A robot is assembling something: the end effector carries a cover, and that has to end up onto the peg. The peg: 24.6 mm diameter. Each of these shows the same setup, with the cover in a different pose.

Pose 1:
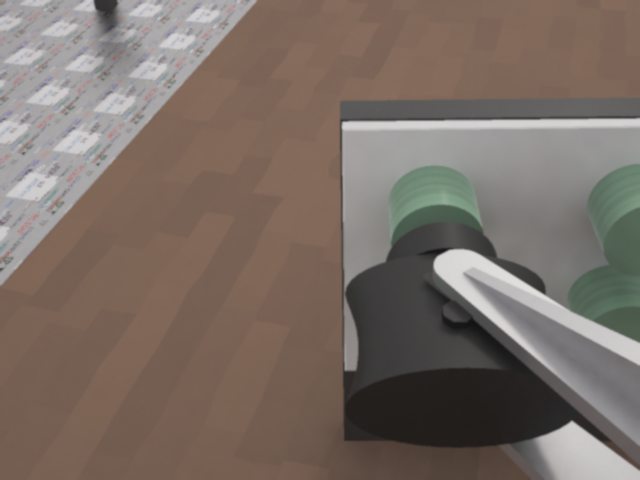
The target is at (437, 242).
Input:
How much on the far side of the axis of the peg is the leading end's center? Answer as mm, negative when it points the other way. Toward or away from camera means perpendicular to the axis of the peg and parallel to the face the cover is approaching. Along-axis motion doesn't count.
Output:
0.0
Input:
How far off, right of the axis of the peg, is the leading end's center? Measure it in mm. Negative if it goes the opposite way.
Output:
0.0
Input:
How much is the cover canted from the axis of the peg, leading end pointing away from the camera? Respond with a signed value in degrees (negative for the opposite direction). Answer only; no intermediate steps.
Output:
0.0
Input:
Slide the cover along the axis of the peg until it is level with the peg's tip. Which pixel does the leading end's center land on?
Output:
(437, 242)

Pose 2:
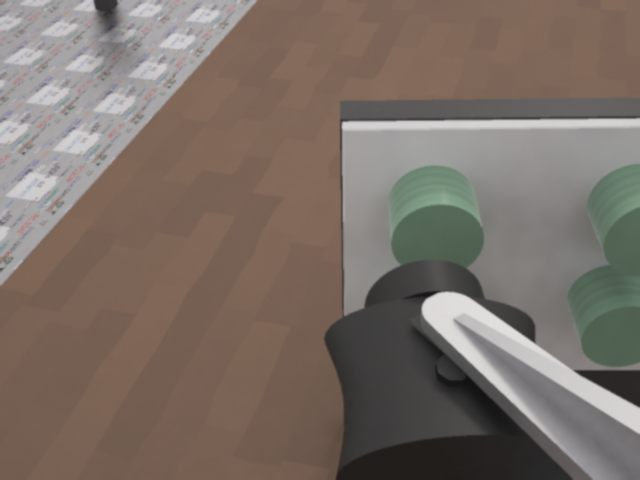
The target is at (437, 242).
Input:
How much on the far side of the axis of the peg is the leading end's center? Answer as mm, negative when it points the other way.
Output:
-2.1
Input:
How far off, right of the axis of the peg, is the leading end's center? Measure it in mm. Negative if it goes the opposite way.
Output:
-5.4
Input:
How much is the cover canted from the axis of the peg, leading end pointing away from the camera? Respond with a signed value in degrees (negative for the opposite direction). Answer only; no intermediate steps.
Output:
-4.0
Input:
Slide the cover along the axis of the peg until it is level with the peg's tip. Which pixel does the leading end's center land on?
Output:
(416, 238)

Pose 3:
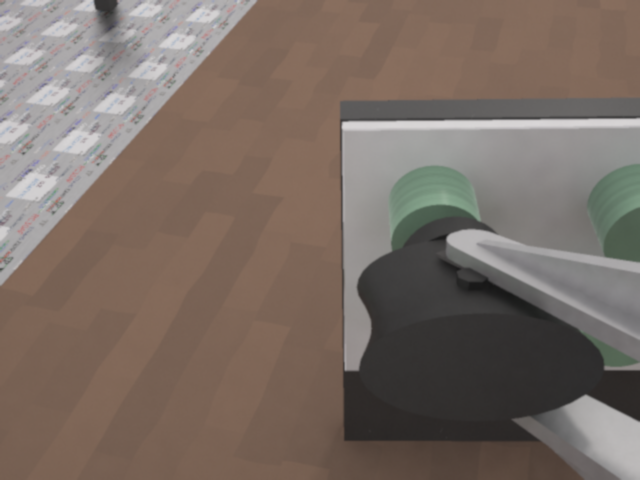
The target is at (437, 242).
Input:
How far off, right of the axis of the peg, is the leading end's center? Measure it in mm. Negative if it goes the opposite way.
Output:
2.9
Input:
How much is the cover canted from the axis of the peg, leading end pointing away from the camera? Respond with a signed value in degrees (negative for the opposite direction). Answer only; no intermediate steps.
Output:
14.3
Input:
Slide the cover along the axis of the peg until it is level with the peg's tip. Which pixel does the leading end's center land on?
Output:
(448, 241)

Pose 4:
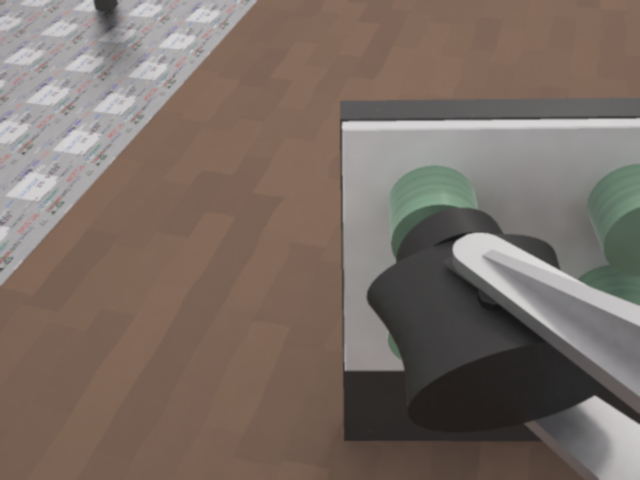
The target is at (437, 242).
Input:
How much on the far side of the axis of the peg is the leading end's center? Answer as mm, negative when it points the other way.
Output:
-1.0
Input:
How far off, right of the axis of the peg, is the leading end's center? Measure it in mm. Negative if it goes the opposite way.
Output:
2.6
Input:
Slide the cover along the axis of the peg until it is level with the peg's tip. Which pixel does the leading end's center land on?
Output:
(446, 237)

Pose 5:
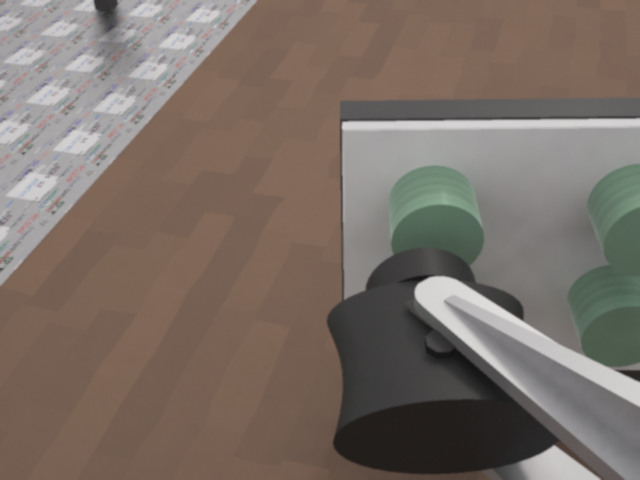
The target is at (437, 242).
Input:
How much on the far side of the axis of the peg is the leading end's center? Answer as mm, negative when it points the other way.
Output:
5.4
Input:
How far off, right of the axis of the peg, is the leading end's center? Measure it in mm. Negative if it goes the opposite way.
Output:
-6.1
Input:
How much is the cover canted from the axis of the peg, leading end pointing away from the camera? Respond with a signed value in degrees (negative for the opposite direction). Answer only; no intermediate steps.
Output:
-1.4
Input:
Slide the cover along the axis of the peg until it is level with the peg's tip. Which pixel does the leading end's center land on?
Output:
(416, 260)

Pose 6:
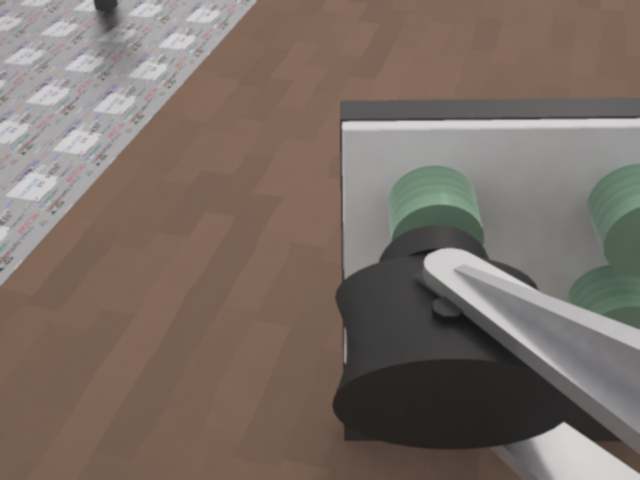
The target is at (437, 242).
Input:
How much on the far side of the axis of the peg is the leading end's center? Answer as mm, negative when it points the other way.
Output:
-0.9
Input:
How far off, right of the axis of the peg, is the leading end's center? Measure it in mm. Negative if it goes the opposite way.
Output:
-2.2
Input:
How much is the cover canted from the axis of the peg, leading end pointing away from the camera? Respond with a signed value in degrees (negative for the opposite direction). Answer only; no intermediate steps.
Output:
4.9
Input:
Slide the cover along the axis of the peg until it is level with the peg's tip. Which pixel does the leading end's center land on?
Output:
(428, 240)

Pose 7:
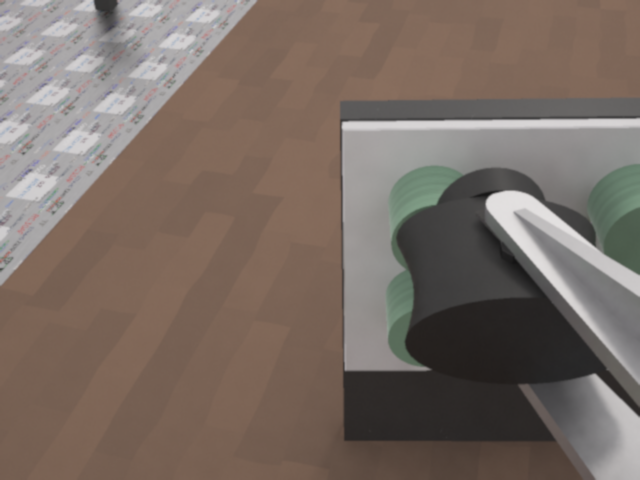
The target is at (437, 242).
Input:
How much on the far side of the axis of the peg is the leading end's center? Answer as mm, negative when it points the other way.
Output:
-6.3
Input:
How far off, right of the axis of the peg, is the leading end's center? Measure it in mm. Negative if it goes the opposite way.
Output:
14.6
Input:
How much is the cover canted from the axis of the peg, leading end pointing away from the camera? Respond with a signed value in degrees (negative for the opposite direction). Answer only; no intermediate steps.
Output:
0.9
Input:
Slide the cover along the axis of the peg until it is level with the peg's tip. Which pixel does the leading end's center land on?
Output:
(489, 213)

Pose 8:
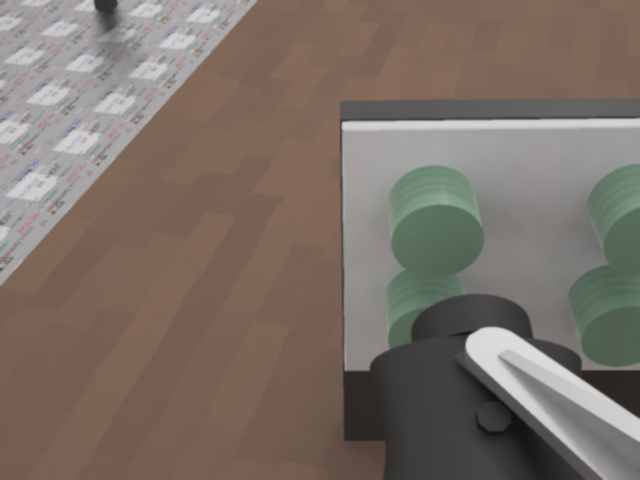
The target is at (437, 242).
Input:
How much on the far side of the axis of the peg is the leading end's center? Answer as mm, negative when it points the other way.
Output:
5.6
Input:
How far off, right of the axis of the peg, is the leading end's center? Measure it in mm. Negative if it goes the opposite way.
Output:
4.6
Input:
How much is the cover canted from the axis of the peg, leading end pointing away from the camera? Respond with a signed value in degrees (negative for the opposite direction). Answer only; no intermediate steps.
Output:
-9.7
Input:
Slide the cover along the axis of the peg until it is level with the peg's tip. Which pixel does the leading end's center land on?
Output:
(457, 255)
